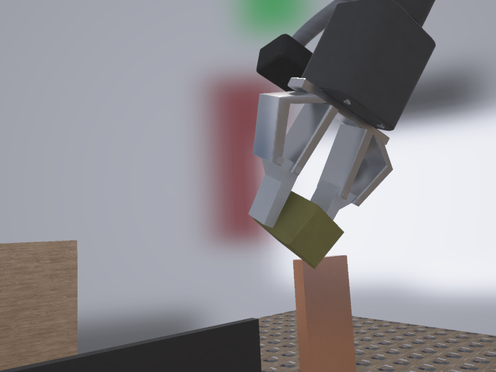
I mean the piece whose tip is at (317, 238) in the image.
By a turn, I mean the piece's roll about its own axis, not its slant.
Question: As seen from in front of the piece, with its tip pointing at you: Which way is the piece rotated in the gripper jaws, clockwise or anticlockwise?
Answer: Clockwise
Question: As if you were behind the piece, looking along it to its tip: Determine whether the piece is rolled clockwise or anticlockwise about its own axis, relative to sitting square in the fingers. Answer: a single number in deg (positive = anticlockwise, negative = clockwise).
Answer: 16
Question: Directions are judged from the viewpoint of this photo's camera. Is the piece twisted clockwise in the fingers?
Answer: Yes
